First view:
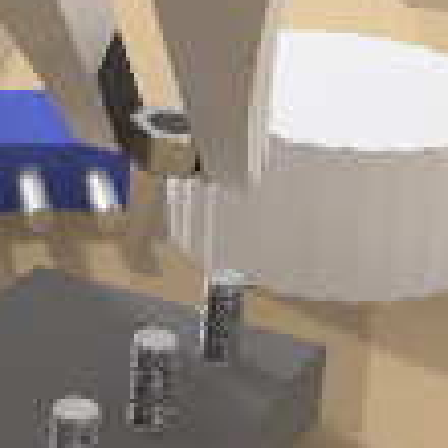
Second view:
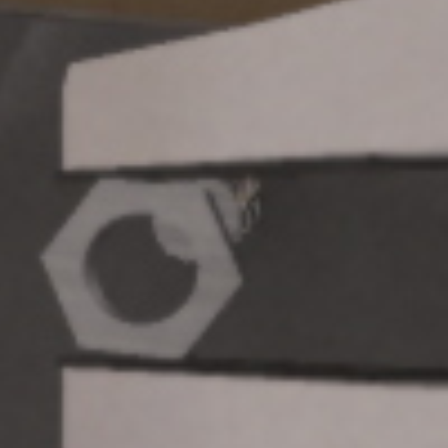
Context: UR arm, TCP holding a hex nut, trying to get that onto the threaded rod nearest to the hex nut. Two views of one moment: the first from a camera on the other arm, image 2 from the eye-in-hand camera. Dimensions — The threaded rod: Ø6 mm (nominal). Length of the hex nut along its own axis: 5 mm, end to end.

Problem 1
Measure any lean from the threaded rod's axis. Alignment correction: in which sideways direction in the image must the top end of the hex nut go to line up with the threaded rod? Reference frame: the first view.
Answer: Left
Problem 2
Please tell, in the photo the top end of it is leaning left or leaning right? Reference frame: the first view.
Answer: right
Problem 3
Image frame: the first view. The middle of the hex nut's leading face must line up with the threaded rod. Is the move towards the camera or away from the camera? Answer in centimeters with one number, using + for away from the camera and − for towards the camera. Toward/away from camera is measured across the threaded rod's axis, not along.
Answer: 0.1
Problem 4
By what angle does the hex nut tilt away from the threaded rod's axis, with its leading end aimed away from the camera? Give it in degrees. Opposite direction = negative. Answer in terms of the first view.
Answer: 3
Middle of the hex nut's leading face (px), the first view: x=166, y=160
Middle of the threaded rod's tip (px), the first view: x=155, y=338
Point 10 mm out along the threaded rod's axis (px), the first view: x=161, y=268
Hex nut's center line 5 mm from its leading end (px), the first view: x=173, y=124
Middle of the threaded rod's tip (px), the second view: x=195, y=218
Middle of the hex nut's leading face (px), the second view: x=151, y=268
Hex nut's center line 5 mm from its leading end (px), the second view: x=140, y=268
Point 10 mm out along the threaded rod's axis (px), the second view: x=174, y=236
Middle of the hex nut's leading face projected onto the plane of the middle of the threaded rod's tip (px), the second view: x=207, y=220
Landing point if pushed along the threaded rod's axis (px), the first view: x=153, y=340
